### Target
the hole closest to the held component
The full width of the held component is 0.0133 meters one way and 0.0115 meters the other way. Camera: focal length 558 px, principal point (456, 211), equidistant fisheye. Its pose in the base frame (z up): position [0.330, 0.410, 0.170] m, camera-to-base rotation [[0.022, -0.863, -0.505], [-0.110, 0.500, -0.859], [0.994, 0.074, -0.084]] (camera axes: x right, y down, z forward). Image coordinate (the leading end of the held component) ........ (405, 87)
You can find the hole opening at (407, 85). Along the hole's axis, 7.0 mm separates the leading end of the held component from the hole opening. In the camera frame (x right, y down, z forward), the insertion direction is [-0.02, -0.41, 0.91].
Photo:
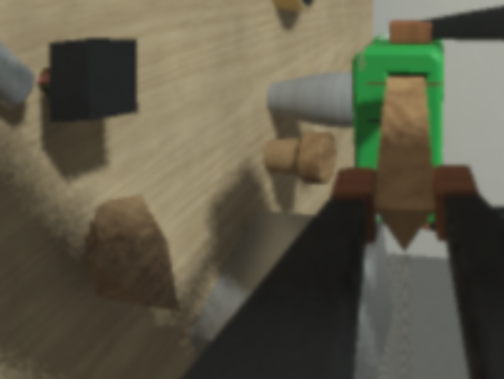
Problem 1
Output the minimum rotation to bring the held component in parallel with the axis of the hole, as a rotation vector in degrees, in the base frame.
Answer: [-4, 1, -6]
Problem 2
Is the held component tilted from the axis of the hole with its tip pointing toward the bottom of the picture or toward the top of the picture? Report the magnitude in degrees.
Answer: up, 6 deg
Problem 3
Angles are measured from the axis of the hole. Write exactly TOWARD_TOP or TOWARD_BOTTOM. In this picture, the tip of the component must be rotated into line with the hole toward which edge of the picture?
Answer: TOWARD_BOTTOM
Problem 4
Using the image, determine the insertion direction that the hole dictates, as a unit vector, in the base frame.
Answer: [-0.11, -0.99, -0.12]
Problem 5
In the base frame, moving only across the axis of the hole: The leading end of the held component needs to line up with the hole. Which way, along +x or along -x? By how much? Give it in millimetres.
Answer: -x, 1 mm
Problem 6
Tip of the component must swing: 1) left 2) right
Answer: 2
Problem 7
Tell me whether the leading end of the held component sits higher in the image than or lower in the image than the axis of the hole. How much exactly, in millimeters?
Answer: higher, 1 mm
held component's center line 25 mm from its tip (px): (405, 109)
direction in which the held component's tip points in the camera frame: [-0.08, -0.50, 0.86]
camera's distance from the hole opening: 21.1 cm
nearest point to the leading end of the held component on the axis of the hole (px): (405, 89)
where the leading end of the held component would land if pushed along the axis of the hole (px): (407, 83)
